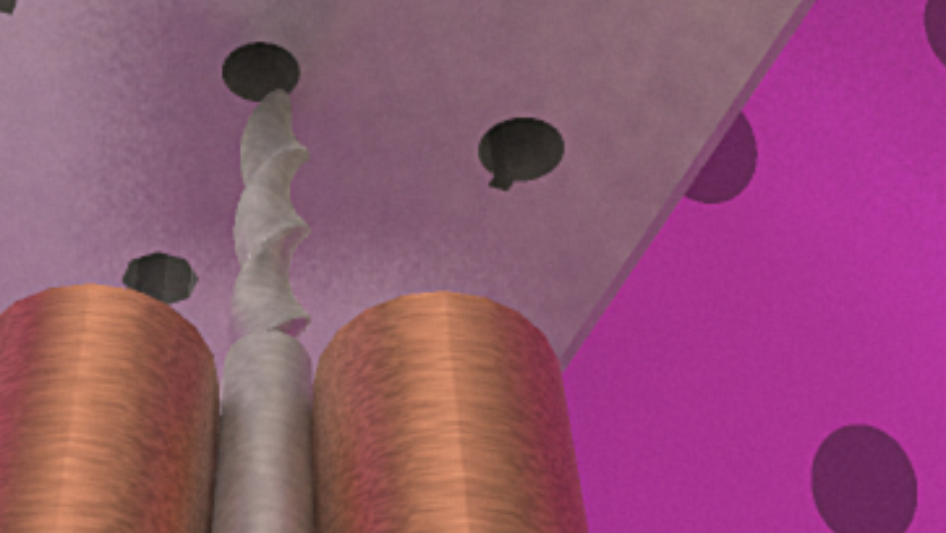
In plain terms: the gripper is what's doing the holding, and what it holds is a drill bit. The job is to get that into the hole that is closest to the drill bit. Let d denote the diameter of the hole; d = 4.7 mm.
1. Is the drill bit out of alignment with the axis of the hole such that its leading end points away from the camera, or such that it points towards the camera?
Away
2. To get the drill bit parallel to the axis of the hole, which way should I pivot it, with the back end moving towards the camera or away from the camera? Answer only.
Away
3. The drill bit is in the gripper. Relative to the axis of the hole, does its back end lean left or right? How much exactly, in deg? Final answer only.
Left, 0.4 deg
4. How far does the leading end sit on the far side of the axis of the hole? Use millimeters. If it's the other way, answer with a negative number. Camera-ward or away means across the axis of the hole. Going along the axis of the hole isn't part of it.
3
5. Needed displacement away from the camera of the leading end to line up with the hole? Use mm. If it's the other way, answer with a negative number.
-3
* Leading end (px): (276, 119)
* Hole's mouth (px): (260, 72)
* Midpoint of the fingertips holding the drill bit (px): (265, 409)
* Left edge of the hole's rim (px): (221, 71)
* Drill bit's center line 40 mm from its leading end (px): (264, 478)
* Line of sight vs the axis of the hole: 40.0 deg
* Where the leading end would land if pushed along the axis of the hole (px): (276, 110)
